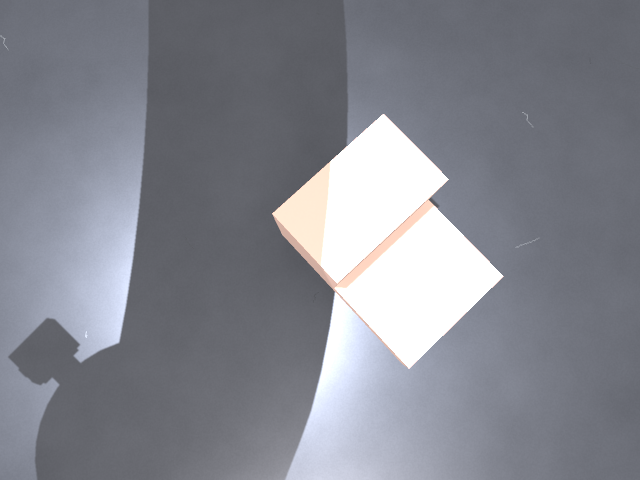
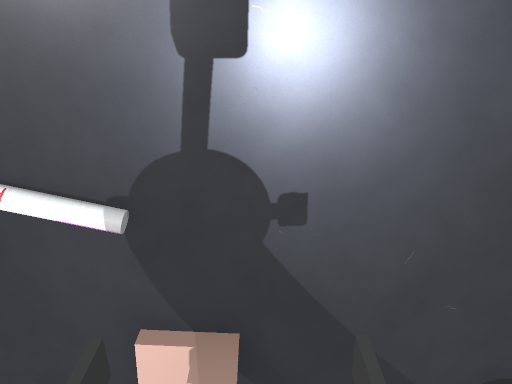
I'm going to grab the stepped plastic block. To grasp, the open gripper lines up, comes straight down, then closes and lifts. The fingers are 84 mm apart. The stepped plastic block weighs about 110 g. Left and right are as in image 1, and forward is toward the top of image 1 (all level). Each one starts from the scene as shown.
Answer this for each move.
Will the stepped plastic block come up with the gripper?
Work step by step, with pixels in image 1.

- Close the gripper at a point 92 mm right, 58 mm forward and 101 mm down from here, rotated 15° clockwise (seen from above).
Open fingertips: (239, 189) and (356, 379)
Their height above the table: 30 mm
Way in: clear.
The fingers overlap it by 17 mm from their tips.
They meet a corner or a slope.
That's too steep for friction to hold.
Answer: No

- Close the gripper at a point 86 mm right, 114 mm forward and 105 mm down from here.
Open fingertips: (207, 73) and (359, 210)
Their height above the table: 27 mm
Way in: a finger hits the stepped plastic block at (356, 219).
Answer: No

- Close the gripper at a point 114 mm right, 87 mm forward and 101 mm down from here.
Open fingertips: (275, 134) and (436, 280)
Their height above the table: 30 mm
Way in: clear.
The fingers overlap it by 17 mm from their tips.
Width at the pads: 33 mm
Once gripped, the pads press on it head-on.
Weight: about 110 g
Center of mass: (374, 233), 12 mm horizontally from the middle of where it's gripped
The pads can hold that.
Answer: Yes

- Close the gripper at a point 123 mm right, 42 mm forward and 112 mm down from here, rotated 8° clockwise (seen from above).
Open fingertips: (310, 239) and (446, 408)
Their height above the table: 20 mm
Way in: a finger hits the stepped plastic block at (324, 213).
Answer: No
